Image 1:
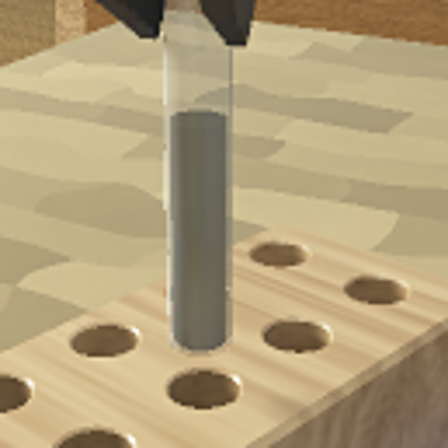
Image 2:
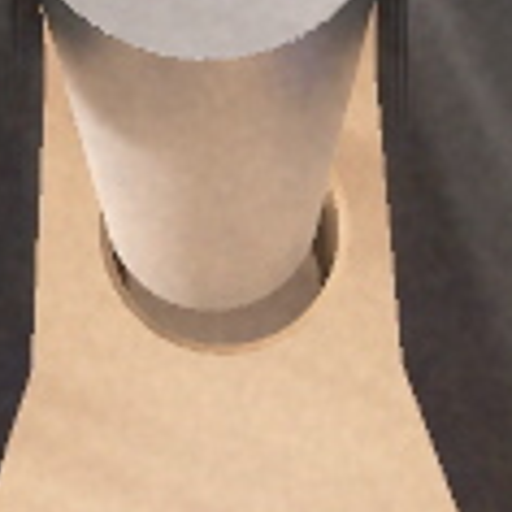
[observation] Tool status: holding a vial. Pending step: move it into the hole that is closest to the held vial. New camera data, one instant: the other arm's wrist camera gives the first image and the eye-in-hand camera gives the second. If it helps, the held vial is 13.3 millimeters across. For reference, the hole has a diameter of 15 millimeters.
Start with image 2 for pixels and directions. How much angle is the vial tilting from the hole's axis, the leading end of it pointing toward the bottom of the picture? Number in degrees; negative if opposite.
0
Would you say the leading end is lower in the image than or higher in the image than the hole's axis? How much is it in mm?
0.3 mm higher
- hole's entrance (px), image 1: [203, 387]
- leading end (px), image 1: [200, 342]
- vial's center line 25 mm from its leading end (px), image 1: [199, 227]
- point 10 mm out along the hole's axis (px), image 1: [203, 343]
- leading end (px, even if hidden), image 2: [212, 202]
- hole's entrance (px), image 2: [224, 226]
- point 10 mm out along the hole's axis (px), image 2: [224, 206]
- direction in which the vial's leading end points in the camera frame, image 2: [0.02, 0.32, 0.95]
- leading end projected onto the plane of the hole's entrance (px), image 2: [212, 222]
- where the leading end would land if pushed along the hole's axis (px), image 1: [201, 386]
